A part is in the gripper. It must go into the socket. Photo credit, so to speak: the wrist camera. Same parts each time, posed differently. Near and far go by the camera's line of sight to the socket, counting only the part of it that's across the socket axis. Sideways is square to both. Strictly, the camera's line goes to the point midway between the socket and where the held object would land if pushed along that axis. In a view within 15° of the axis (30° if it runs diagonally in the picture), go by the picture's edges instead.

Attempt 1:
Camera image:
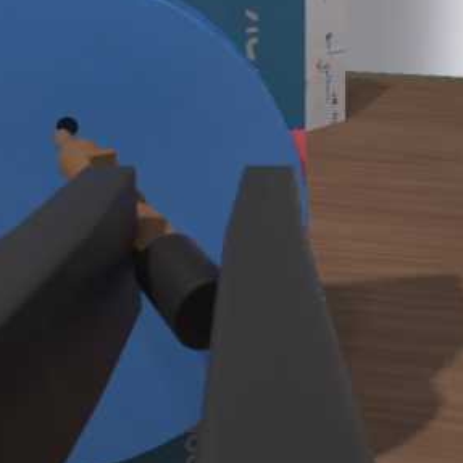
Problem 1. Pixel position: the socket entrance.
[67, 127]

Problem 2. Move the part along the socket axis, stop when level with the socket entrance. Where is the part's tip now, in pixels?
[67, 122]

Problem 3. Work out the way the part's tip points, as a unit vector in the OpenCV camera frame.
[-0.51, -0.27, 0.82]

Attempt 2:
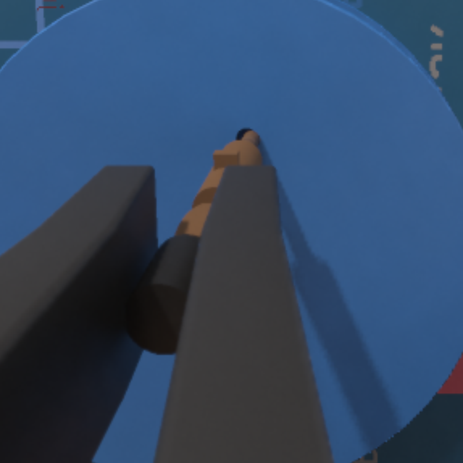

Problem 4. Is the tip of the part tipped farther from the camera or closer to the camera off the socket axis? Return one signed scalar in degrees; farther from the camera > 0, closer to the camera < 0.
-4

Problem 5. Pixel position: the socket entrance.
[246, 138]

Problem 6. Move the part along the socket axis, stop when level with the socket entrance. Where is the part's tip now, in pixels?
[252, 138]

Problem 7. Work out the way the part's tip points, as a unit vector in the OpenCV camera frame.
[0.08, -0.25, 0.97]

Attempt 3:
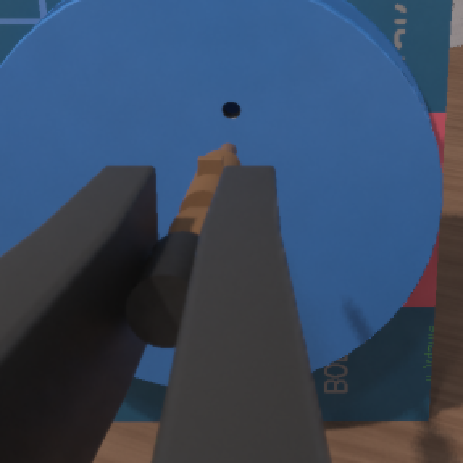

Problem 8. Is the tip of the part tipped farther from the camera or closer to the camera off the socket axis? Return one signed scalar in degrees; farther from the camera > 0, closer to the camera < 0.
10

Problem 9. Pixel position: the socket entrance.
[231, 110]

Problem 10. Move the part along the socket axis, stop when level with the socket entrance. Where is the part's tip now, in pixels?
[239, 101]

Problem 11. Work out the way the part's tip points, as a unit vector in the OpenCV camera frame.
[0.00, -0.20, 0.98]

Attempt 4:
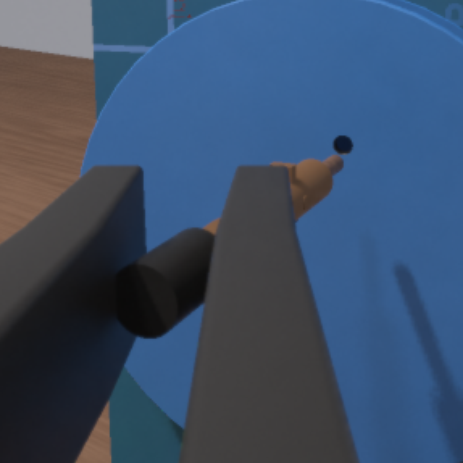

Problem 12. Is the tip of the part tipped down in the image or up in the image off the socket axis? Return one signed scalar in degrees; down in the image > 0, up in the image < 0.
0

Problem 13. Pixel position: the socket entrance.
[342, 145]

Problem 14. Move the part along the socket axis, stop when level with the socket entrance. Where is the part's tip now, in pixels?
[348, 148]

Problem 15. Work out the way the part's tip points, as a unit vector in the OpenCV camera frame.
[0.35, -0.15, 0.92]

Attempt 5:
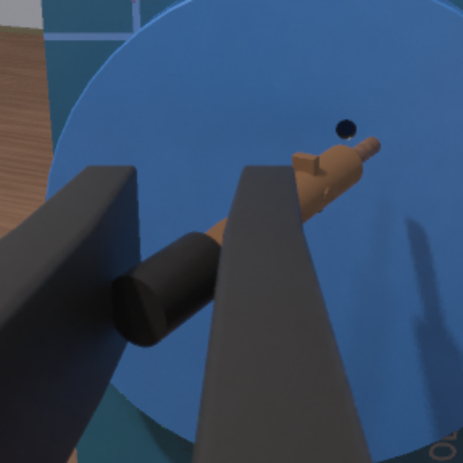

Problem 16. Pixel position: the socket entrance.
[346, 129]

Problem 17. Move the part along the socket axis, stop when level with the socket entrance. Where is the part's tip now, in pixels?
[370, 129]

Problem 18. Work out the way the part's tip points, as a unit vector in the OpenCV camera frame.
[0.47, -0.23, 0.85]

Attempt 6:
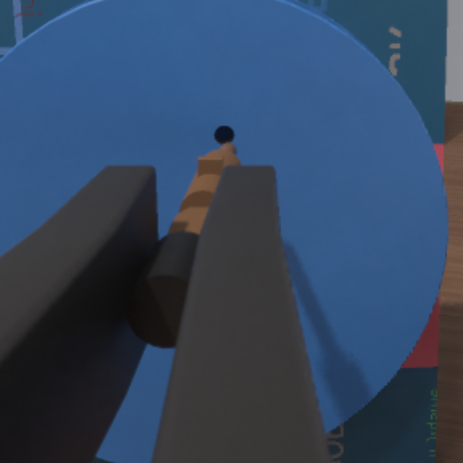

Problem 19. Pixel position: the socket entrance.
[224, 135]

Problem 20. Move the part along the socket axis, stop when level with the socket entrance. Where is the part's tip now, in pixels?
[229, 135]

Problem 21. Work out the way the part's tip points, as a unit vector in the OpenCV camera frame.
[0.00, -0.20, 0.98]

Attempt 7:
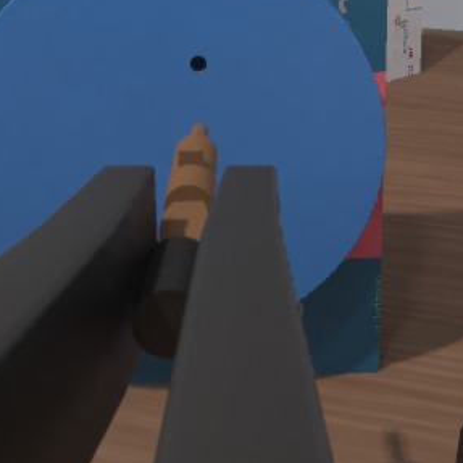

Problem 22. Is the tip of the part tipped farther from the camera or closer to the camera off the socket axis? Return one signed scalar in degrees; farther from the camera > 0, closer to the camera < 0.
0

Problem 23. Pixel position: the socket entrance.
[198, 63]

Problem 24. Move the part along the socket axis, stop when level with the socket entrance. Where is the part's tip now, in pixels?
[210, 61]

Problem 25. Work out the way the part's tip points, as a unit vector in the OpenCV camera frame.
[-0.09, -0.28, 0.96]

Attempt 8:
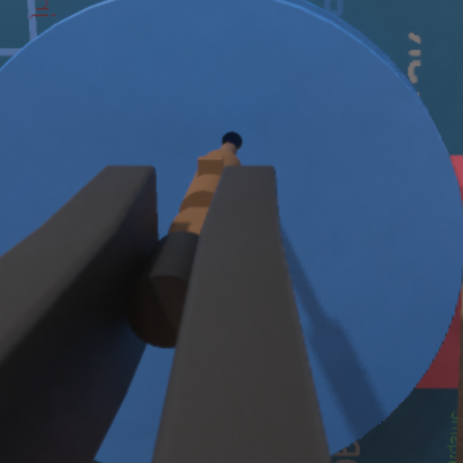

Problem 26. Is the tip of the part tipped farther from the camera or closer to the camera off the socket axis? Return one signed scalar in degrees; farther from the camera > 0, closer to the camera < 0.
0

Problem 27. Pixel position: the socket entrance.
[232, 141]

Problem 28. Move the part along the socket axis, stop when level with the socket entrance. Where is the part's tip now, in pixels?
[232, 141]

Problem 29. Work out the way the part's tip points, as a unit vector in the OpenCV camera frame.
[0.00, -0.20, 0.98]
